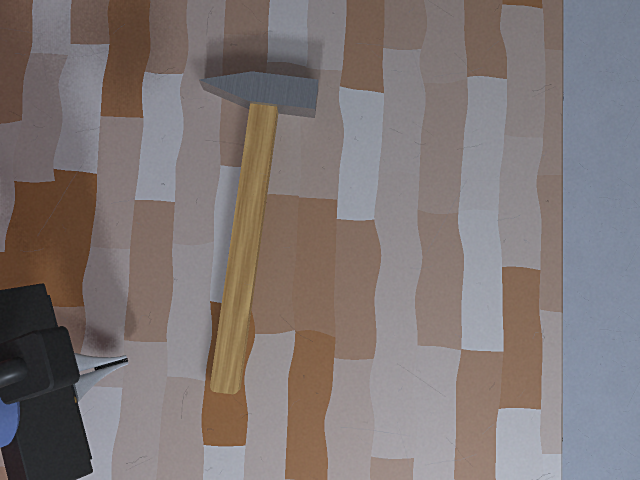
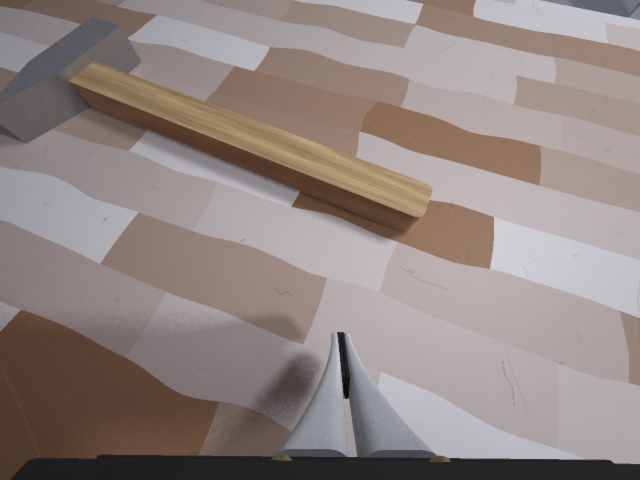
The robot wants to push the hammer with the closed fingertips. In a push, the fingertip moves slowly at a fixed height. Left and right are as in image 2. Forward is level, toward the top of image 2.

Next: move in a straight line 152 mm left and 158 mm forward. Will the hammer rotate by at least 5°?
Yes

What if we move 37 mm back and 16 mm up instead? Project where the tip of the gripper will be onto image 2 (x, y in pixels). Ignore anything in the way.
(347, 464)

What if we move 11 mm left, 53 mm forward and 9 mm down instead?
(315, 235)

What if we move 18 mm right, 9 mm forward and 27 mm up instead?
(398, 307)

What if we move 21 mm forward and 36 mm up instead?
(346, 266)

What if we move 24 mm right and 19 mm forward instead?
(392, 297)
